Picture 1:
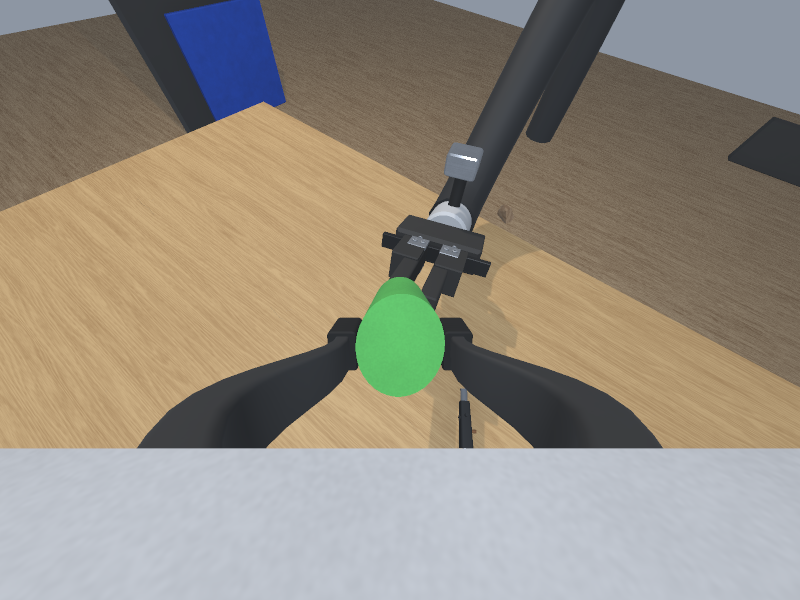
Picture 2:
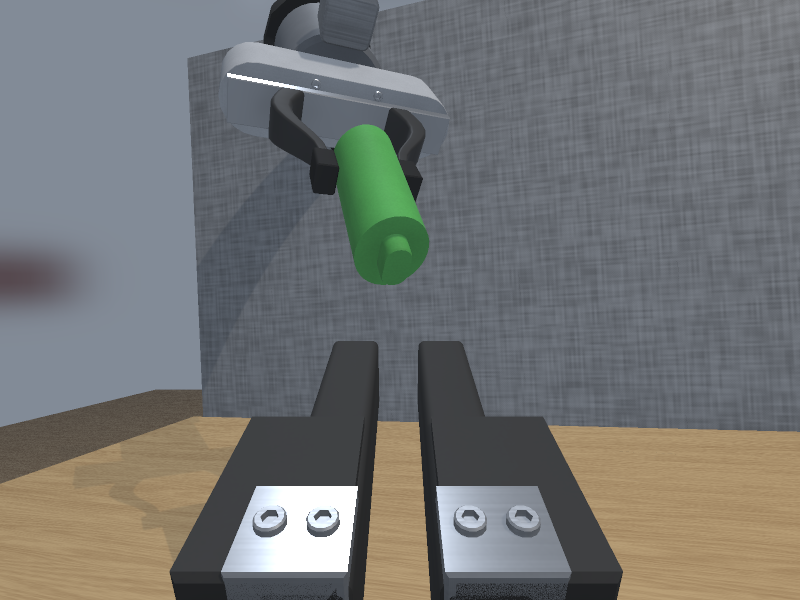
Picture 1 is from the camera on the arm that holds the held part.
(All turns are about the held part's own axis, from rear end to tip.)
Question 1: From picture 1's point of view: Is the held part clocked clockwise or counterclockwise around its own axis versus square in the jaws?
clockwise
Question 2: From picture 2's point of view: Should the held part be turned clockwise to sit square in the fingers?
yes
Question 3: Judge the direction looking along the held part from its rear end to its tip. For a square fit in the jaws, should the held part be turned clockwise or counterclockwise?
counterclockwise
